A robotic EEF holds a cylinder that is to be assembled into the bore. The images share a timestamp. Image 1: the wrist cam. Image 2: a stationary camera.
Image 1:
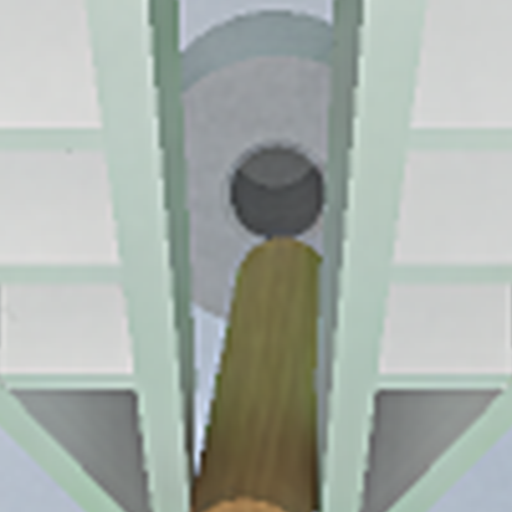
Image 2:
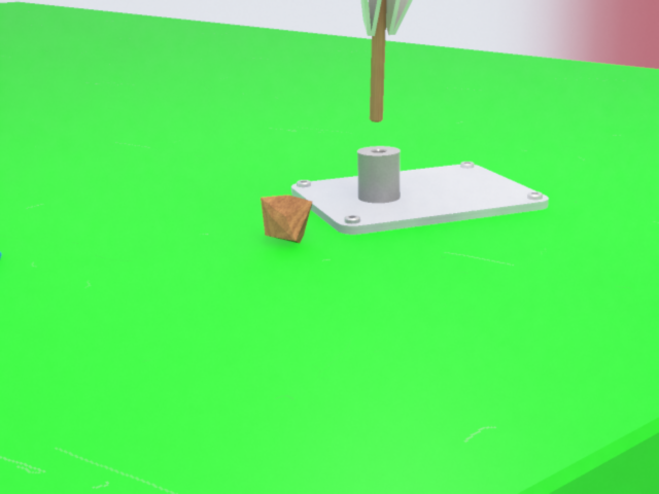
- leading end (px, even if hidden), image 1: (283, 281)
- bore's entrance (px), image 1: (277, 195)
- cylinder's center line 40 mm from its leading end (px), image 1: (255, 495)
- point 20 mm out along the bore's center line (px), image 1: (280, 272)
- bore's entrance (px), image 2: (378, 150)
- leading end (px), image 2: (376, 121)
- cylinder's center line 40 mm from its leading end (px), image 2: (379, 16)
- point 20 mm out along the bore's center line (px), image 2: (378, 99)
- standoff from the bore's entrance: 11.2 mm
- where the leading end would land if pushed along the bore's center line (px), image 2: (376, 149)
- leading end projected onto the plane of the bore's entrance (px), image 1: (282, 237)
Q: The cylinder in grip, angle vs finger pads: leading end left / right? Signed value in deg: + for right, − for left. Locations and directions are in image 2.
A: -2
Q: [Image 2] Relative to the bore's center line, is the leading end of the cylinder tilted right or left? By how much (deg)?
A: left, 2 degrees
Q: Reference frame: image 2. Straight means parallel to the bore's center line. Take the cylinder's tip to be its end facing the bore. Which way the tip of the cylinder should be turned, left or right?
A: It should be turned to the right.
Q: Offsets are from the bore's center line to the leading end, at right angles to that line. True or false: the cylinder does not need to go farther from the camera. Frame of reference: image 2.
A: True
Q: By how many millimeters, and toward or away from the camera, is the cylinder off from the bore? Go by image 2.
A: 2.4 mm away from the camera.
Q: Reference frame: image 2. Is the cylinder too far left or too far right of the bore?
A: left
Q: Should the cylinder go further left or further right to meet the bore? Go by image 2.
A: right
